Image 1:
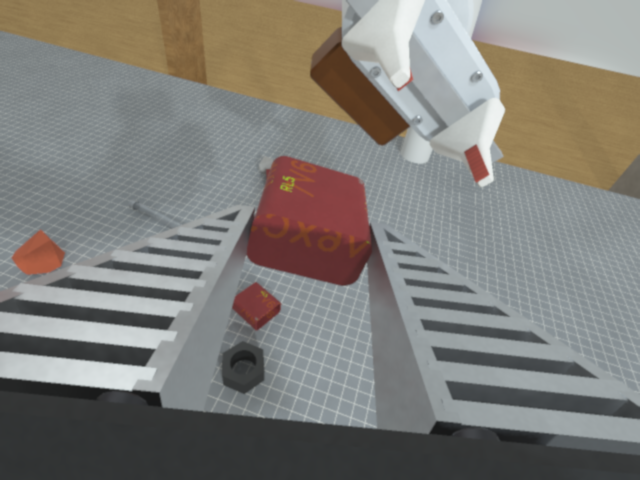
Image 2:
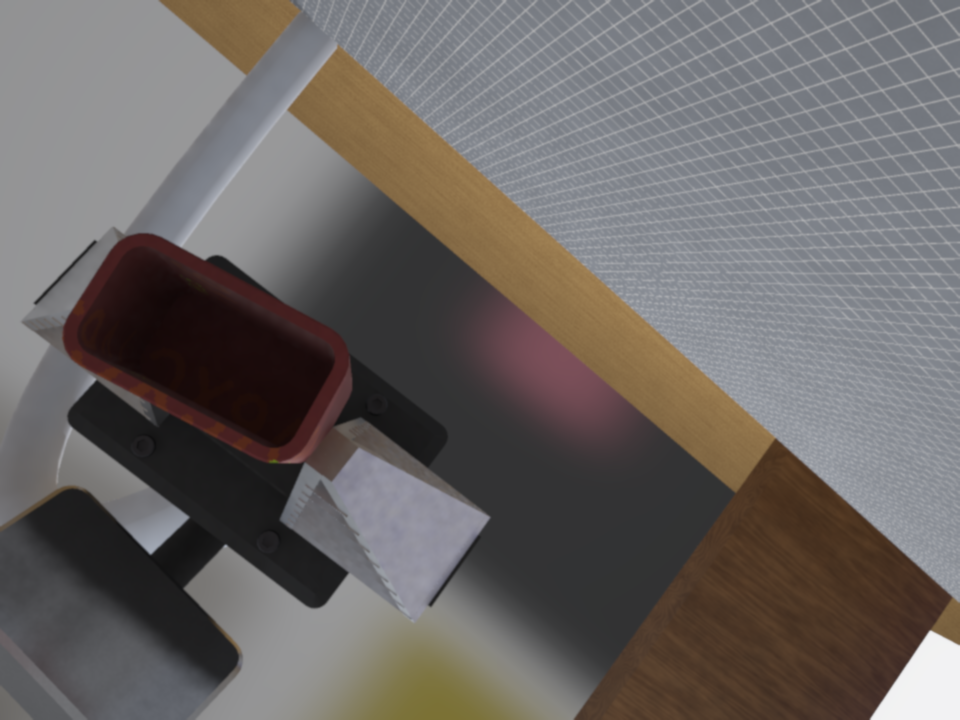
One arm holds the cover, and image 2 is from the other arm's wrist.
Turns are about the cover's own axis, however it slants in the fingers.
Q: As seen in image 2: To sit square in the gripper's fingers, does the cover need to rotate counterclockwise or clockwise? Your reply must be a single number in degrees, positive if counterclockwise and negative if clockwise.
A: -9.5
